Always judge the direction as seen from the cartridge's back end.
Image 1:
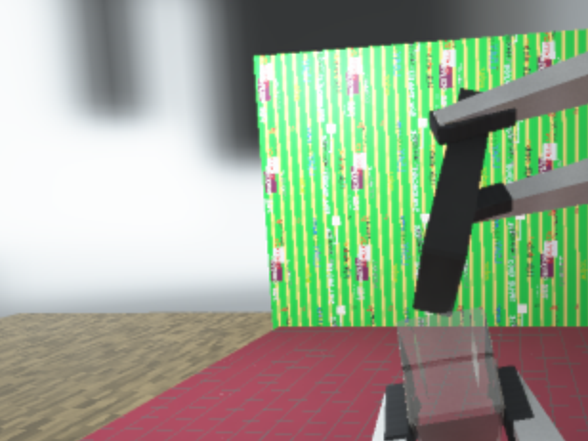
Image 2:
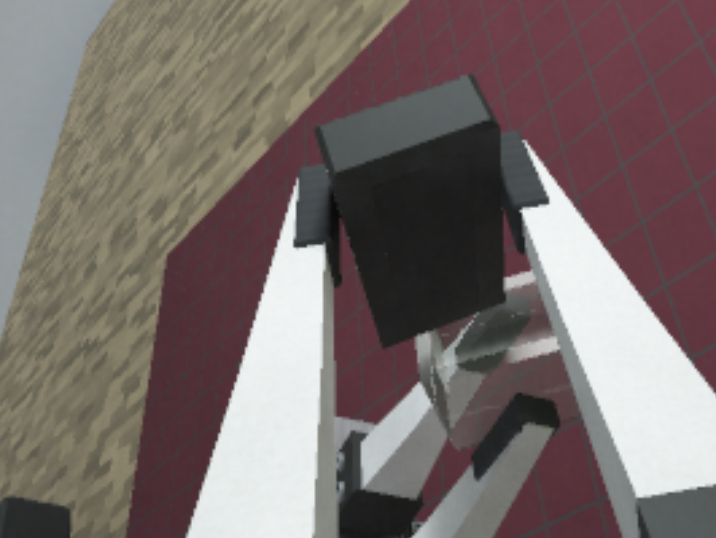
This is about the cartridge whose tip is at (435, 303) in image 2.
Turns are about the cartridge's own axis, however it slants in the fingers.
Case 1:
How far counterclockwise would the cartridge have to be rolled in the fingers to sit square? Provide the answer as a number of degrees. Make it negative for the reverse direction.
-11
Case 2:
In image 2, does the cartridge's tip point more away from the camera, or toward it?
away
